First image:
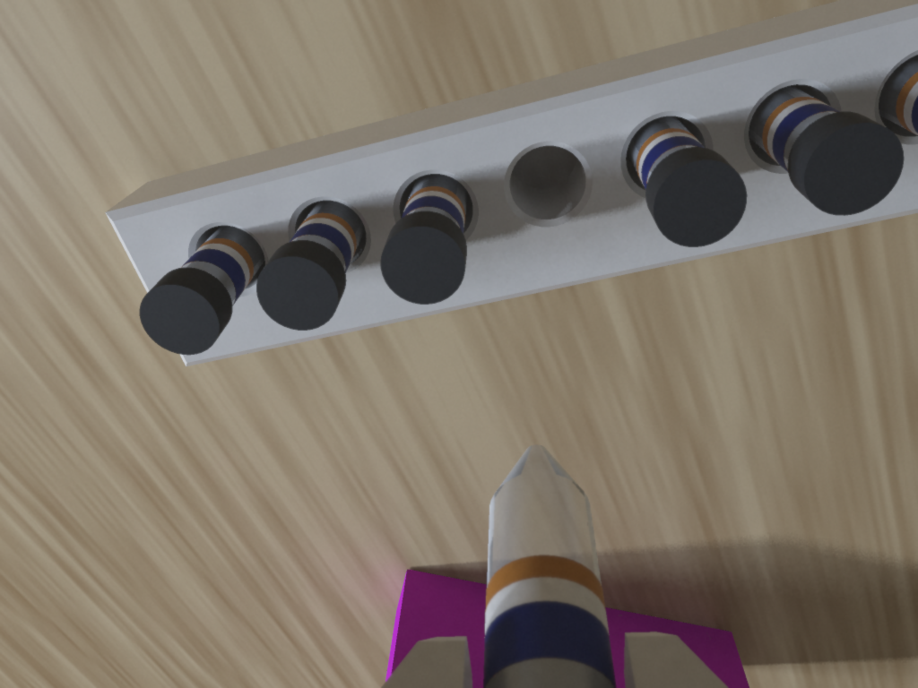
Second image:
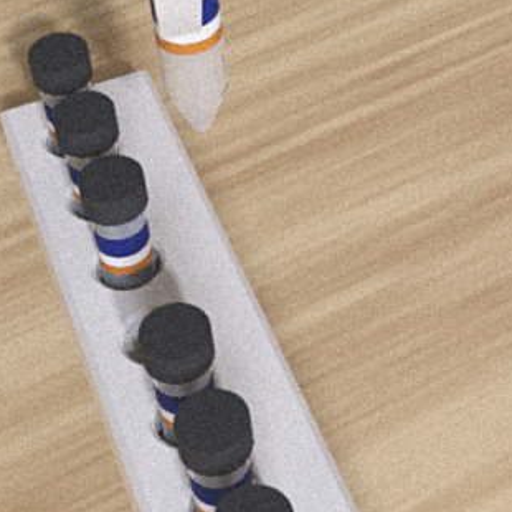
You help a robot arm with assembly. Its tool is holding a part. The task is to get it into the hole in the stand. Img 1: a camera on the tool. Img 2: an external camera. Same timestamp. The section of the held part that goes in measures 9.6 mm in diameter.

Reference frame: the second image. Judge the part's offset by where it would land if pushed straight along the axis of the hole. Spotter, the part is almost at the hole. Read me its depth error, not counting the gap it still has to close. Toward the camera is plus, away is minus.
+4 mm
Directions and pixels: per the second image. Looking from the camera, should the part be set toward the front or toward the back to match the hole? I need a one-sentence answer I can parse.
It should be set toward the back.
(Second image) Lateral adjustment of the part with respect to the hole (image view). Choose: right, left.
Left
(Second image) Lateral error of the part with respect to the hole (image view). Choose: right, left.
Right
